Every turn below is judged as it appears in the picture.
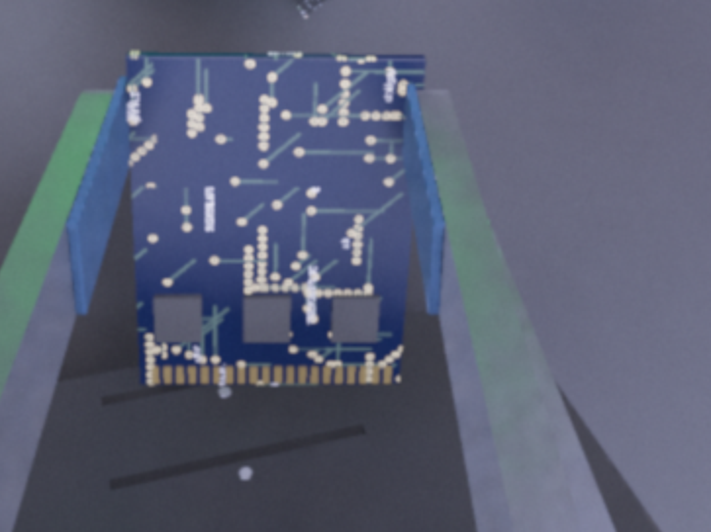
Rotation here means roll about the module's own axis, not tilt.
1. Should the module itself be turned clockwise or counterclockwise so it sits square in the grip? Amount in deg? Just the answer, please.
clockwise, 2 degrees
